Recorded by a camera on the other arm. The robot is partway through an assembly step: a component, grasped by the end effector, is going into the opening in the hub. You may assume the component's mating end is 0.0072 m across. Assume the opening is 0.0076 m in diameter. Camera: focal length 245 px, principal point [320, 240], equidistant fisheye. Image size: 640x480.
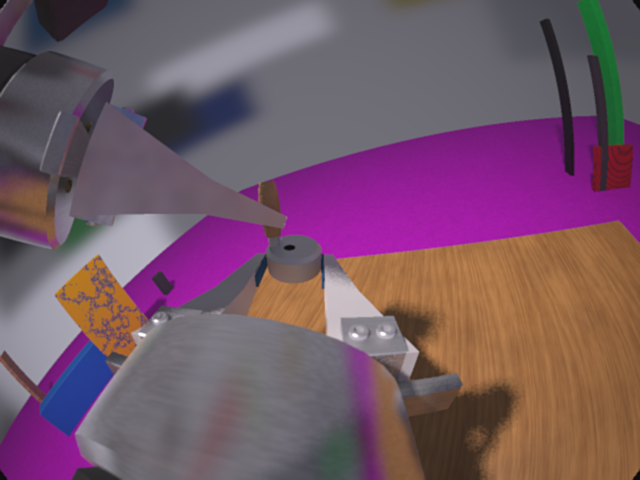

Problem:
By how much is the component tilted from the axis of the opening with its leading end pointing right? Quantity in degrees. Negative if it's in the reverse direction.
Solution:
4
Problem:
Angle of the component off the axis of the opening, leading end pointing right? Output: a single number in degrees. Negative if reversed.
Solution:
4
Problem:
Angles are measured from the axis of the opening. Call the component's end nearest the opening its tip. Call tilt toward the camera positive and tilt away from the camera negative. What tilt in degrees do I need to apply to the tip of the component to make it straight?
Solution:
-17°
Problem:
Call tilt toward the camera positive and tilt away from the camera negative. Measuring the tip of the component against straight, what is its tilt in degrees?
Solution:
+17°
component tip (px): [275, 245]
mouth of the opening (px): [289, 247]
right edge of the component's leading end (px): [280, 245]
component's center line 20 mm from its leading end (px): [270, 214]
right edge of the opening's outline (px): [295, 247]
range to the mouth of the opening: 15.4 cm
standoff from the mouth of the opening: 1.3 mm
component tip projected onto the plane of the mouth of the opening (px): [275, 247]
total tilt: 18 degrees
